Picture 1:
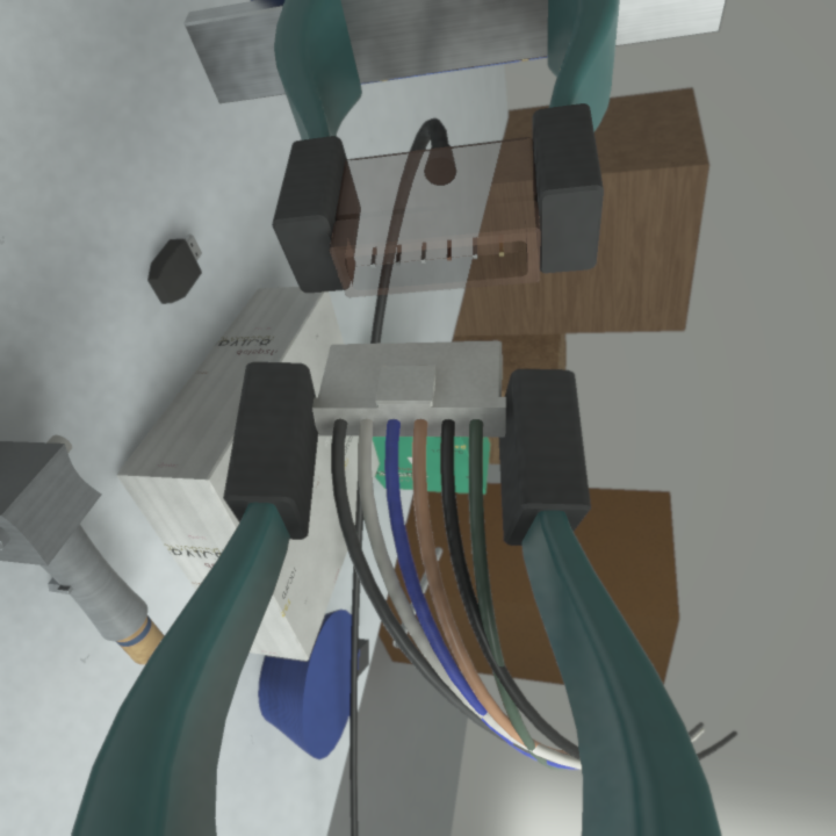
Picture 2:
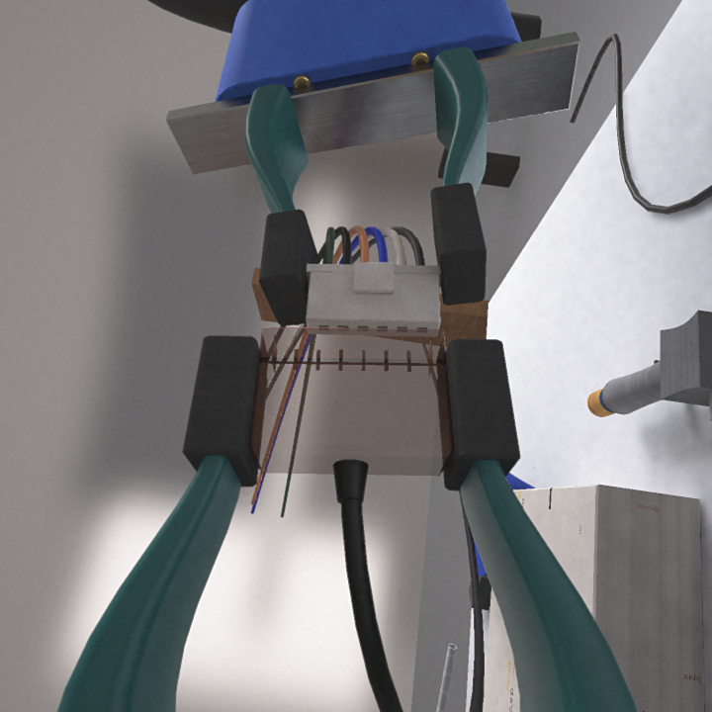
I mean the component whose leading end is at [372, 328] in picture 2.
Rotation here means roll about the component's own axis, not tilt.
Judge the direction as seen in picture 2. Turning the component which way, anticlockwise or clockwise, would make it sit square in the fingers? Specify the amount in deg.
8.3 deg anticlockwise
